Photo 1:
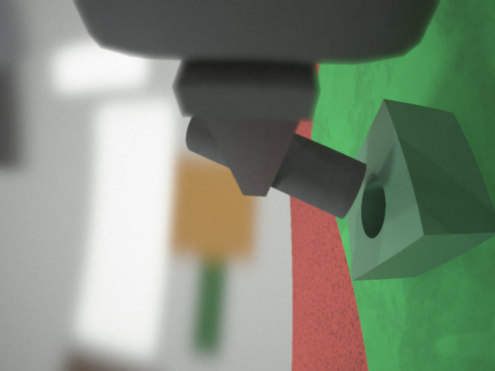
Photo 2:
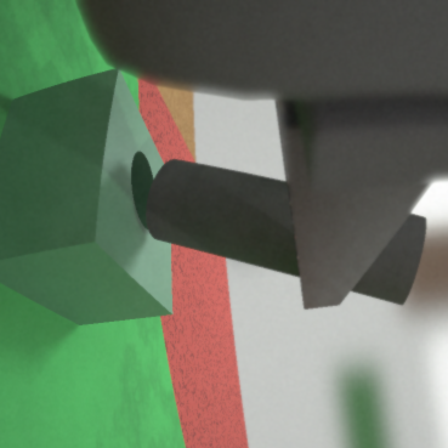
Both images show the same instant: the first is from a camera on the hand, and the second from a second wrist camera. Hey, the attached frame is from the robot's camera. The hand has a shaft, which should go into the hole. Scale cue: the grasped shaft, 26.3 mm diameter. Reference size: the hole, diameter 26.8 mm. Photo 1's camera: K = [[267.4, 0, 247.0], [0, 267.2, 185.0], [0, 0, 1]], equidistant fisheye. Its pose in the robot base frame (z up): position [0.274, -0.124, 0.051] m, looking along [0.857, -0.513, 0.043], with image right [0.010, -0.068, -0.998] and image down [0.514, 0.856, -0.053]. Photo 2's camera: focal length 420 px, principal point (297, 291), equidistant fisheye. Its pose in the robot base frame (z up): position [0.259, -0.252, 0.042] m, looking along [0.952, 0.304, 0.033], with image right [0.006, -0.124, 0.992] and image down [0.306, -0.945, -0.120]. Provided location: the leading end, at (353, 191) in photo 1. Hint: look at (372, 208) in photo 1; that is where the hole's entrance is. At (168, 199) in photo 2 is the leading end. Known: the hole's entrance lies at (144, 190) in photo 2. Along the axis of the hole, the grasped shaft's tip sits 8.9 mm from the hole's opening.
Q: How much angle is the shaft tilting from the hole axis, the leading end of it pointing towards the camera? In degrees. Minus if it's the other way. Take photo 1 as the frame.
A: +11
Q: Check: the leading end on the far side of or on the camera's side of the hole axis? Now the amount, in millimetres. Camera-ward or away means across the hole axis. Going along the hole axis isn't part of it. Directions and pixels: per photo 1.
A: far side, 1.3 mm
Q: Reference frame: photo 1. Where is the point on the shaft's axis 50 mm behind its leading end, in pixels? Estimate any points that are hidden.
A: (251, 146)
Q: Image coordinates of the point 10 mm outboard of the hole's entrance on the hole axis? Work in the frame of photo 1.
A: (351, 207)
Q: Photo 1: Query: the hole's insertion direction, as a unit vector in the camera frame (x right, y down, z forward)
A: [1.00, 0.05, -0.04]
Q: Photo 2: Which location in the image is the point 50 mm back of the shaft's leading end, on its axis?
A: (322, 236)
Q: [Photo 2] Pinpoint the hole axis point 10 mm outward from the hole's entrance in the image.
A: (173, 185)
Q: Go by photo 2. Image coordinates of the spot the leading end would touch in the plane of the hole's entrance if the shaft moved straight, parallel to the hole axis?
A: (141, 204)
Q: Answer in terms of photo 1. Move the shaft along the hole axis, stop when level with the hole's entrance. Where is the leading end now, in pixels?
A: (371, 192)
